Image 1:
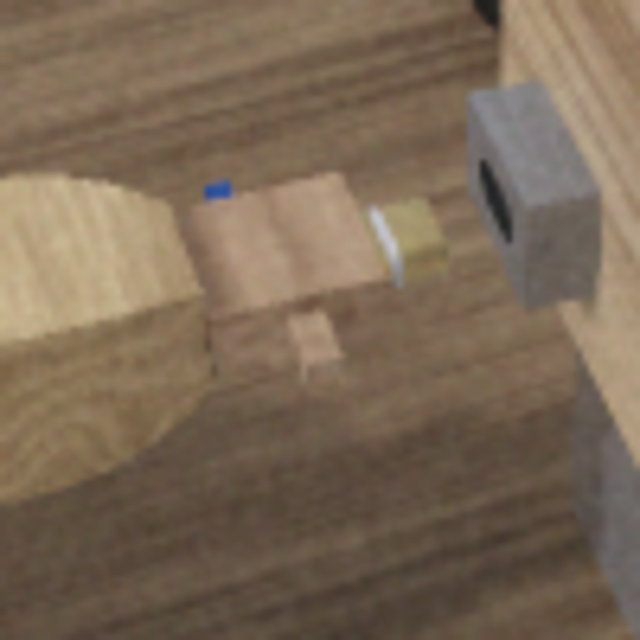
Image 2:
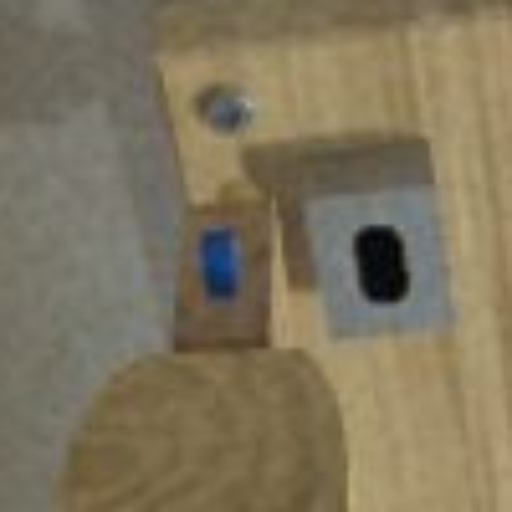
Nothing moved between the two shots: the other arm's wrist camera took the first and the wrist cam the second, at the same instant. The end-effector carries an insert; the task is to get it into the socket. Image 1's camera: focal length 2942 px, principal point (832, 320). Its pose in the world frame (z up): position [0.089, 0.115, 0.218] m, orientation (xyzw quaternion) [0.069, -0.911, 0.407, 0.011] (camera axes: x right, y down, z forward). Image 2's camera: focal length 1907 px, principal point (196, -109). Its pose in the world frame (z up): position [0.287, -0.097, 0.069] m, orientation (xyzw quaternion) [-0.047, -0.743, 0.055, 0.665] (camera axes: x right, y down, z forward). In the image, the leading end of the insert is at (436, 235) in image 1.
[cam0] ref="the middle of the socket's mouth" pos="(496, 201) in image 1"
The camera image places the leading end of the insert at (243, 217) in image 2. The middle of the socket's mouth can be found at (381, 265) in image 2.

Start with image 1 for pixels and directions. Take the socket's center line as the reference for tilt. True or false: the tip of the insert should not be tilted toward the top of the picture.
True

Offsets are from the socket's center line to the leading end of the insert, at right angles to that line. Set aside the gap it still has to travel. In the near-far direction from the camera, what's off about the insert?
It's too far from the camera.

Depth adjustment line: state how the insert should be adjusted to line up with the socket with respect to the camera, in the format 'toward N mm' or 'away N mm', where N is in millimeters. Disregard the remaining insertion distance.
toward 13.4 mm

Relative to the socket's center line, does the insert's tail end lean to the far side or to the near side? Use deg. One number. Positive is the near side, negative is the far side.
-1

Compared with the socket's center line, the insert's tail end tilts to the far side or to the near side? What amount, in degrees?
far side, 1 degree
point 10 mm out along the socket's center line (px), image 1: (377, 224)
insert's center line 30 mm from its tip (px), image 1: (87, 319)
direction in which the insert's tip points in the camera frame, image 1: [0.92, -0.24, 0.31]
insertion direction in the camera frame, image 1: [0.92, -0.20, 0.33]
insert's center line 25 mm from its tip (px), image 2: (229, 449)
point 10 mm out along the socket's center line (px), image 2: (388, 347)
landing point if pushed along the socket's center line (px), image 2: (243, 198)
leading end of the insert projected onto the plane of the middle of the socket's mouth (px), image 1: (465, 229)

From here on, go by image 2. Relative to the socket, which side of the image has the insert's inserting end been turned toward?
Right
